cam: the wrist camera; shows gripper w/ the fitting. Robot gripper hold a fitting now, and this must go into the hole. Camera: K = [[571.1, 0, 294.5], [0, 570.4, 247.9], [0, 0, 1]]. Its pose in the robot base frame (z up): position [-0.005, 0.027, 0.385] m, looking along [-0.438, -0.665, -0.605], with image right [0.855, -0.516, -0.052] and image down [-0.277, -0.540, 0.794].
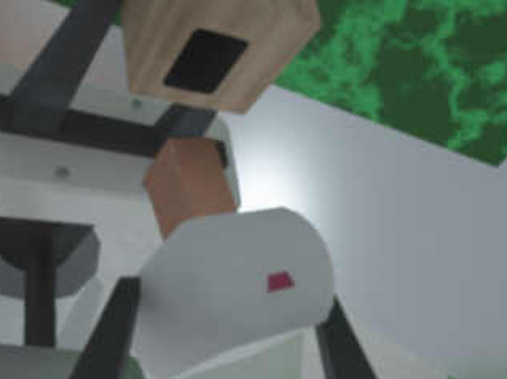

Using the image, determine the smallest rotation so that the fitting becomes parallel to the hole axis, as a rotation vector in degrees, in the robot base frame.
[-10, -4, -1]

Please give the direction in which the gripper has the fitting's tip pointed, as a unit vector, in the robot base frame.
[-0.11, 0.54, -0.84]

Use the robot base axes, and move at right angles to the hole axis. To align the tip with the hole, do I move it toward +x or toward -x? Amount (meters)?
+x, 0.0159 m

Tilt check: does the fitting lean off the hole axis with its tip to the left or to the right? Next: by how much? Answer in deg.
Left, 9.5°

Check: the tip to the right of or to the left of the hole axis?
Left

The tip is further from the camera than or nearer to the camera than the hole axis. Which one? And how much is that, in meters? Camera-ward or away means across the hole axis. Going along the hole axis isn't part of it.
Further, 0.0112 m

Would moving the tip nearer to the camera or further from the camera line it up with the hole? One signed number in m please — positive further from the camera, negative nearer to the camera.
-0.0112

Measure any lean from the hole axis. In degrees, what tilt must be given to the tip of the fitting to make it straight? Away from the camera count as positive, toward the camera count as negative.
+5.6°

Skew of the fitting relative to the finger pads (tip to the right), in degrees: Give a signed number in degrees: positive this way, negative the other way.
-19.4

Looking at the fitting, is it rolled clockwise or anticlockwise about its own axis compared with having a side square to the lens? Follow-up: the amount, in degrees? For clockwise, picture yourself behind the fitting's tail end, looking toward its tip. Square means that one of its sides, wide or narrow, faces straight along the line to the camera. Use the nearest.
Clockwise, 28.0°

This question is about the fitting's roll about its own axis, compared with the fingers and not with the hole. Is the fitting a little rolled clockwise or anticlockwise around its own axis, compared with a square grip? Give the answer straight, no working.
Clockwise
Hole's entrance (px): (204, 64)
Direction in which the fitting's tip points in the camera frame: [-0.33, -0.92, 0.20]
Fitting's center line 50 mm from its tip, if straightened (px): (198, 327)
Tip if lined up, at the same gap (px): (215, 131)
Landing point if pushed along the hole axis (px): (167, 92)
